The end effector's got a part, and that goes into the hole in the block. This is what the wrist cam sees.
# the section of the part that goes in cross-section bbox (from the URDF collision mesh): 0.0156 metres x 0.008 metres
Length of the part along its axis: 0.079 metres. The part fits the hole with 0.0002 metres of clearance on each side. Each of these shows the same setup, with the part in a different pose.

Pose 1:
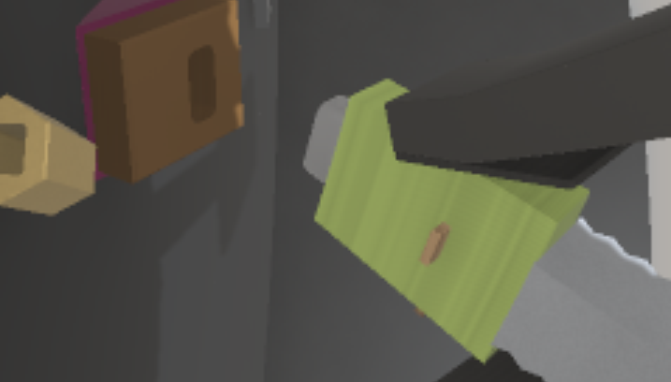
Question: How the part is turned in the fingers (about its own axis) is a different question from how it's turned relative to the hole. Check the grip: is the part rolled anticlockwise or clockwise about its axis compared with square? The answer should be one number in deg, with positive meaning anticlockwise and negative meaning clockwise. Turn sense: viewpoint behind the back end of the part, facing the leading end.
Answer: -3
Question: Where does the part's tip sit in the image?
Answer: [322, 132]
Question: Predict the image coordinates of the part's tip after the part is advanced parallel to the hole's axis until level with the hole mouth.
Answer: [200, 99]

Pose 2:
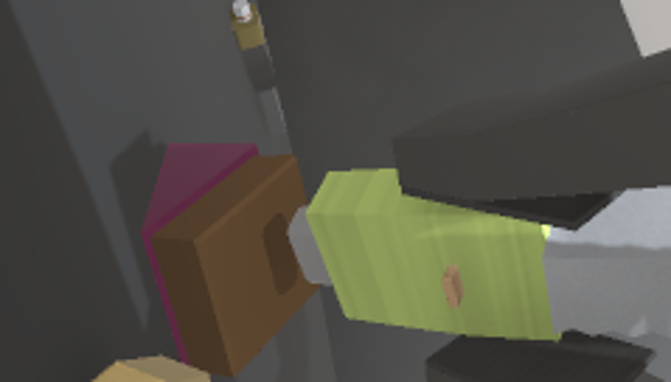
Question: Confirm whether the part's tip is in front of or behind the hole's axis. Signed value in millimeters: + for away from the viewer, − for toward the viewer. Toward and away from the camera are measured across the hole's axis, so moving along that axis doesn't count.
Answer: -0.6
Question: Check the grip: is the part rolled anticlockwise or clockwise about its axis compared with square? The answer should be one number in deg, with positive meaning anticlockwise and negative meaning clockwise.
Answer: 18
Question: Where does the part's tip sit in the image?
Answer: [305, 245]
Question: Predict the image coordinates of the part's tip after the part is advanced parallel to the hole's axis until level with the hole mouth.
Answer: [280, 243]

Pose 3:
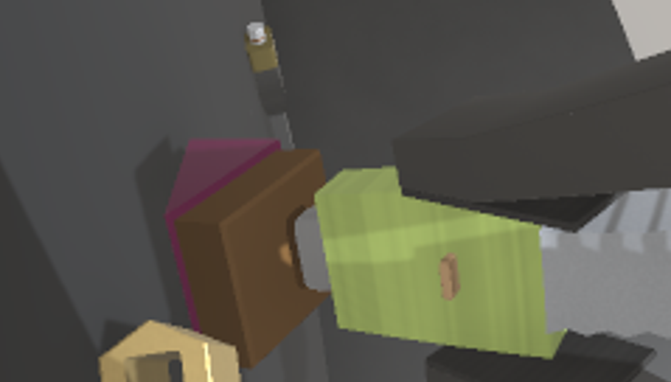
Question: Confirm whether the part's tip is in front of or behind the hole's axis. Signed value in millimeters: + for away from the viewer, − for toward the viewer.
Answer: 0.0
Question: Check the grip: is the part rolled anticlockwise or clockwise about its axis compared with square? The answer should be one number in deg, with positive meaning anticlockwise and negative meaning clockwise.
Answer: 0
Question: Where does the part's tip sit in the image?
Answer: [309, 248]
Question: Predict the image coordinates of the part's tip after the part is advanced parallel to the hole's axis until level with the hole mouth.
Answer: [302, 247]

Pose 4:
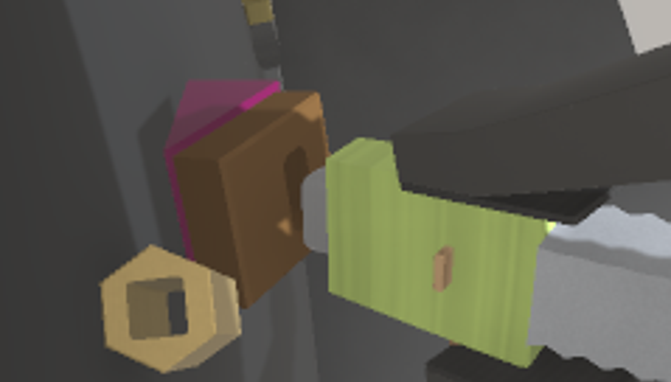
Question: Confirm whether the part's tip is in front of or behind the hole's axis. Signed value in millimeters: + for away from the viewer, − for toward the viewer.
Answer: 1.2
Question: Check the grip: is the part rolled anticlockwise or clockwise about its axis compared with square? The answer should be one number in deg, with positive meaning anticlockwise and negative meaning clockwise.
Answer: -1
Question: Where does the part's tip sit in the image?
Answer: [314, 207]
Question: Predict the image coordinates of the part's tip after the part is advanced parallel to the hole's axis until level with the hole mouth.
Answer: [301, 206]

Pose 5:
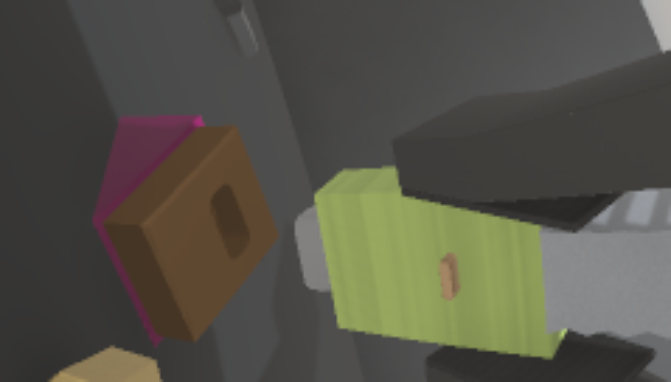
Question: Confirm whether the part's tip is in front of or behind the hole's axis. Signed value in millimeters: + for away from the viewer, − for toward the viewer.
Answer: -0.3
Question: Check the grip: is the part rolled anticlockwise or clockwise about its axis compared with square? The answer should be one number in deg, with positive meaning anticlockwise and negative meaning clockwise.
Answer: 0
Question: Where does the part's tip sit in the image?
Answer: [309, 248]
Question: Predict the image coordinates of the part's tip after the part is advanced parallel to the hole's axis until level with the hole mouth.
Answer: [228, 242]
